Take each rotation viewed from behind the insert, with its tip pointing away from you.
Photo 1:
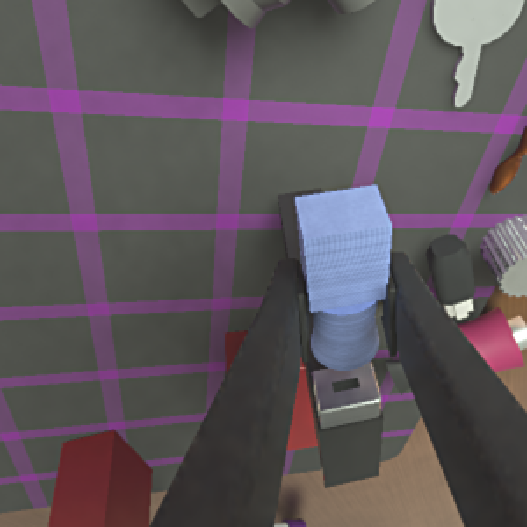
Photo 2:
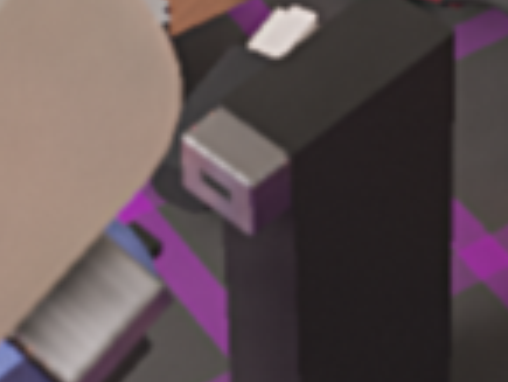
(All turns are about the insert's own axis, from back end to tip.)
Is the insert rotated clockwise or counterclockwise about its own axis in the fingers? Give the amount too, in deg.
Counterclockwise, 8 degrees
